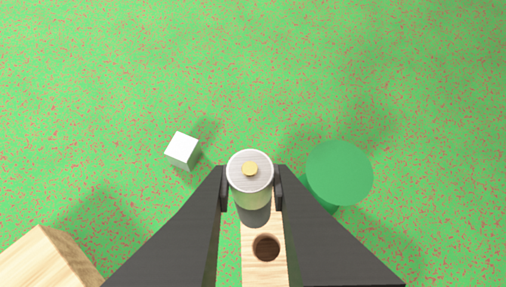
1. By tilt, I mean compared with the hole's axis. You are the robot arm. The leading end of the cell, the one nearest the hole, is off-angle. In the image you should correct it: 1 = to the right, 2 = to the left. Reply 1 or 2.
1
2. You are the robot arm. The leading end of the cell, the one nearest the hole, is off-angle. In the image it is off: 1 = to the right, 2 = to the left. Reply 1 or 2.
2
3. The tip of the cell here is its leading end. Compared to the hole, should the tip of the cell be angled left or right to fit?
Right.
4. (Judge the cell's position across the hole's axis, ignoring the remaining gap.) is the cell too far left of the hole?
yes
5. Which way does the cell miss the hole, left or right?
left
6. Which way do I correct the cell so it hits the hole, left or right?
right
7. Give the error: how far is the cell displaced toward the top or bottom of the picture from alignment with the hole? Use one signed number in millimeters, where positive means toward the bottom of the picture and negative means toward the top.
-10.7 mm
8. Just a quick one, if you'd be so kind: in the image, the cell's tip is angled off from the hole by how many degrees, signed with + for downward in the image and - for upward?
+4°
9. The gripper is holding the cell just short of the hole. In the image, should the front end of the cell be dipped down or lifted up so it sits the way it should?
up
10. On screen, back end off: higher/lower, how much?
Higher, 4°
